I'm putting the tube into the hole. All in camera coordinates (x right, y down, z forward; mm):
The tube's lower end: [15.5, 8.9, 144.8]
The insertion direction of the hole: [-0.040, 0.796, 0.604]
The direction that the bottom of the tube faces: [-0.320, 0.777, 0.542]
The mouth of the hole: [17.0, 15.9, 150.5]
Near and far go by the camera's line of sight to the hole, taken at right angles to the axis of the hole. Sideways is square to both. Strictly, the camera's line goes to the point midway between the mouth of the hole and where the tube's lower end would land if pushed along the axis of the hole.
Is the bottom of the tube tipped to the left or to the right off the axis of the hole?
left
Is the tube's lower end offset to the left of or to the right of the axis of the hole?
left
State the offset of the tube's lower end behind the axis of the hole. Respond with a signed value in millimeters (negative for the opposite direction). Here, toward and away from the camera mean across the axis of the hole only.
-0.6
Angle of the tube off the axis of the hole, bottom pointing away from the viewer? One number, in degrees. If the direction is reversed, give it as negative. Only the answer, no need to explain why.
-5
